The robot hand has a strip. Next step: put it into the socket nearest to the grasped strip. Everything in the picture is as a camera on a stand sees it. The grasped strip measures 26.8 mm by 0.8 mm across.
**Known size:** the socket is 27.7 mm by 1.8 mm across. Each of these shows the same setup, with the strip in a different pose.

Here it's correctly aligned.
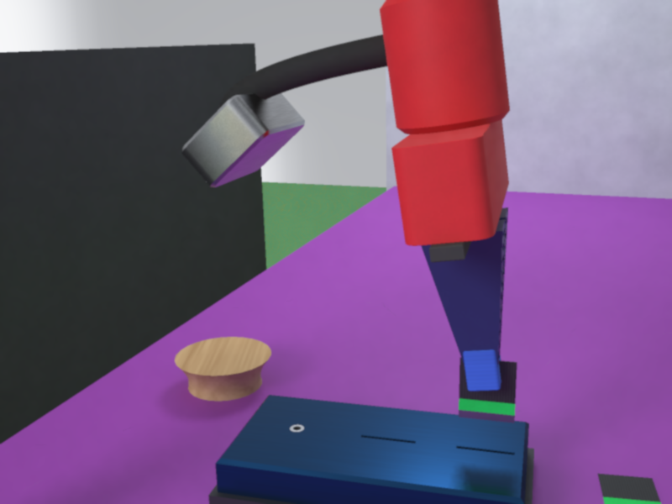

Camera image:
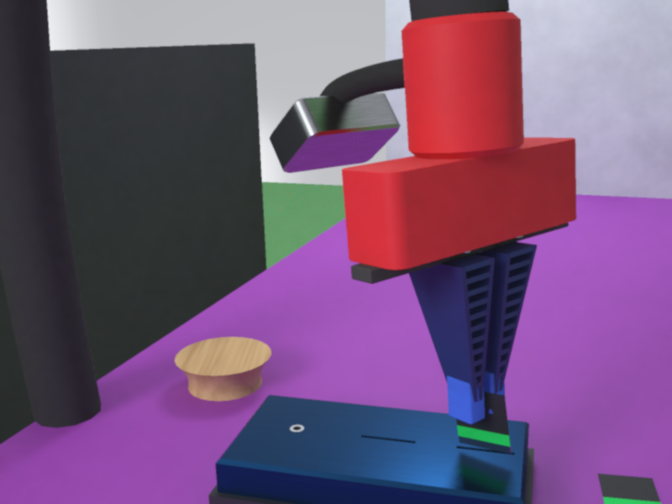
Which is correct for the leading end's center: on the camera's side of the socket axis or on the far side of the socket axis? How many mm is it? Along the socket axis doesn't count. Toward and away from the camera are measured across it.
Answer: 6 mm to the camera's side
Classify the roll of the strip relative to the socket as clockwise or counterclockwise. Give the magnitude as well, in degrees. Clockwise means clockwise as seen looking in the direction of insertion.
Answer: 19° clockwise
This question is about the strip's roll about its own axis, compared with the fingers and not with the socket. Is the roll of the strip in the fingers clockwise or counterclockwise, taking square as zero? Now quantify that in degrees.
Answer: 18° counterclockwise
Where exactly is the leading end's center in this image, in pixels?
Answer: [484, 447]

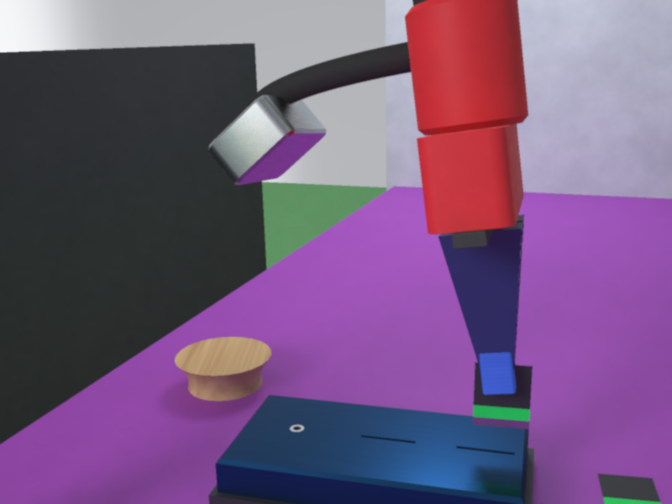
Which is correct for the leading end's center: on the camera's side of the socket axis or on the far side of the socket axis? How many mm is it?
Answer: 1 mm to the camera's side
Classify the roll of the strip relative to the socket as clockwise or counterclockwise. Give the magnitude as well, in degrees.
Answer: 4° counterclockwise
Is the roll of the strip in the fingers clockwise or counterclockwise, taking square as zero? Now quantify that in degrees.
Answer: 4° counterclockwise
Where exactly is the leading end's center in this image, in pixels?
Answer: [500, 426]

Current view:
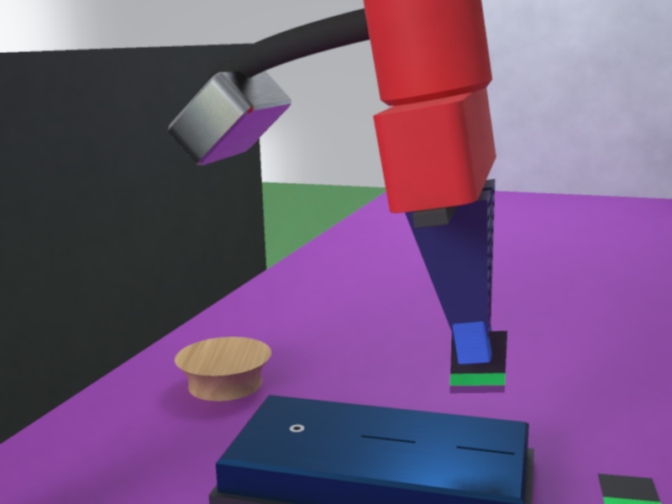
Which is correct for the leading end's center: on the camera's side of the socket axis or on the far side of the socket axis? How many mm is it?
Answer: 3 mm to the far side
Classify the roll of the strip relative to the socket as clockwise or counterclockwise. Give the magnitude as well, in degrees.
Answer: 16° counterclockwise
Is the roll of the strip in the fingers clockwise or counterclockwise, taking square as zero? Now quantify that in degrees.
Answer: 16° counterclockwise
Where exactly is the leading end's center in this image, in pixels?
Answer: [477, 392]

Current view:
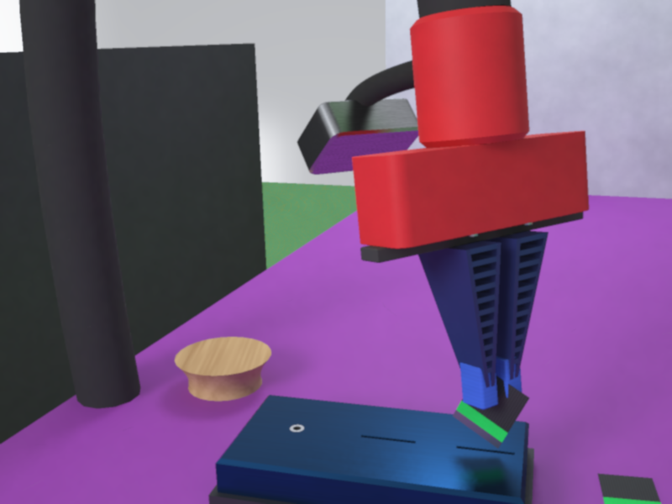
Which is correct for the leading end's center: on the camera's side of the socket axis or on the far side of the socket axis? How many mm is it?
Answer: 2 mm to the far side
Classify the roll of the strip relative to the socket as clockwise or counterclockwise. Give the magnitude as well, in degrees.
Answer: 16° clockwise
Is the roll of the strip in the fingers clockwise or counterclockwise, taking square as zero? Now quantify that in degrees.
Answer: 23° counterclockwise
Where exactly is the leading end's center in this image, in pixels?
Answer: [475, 431]
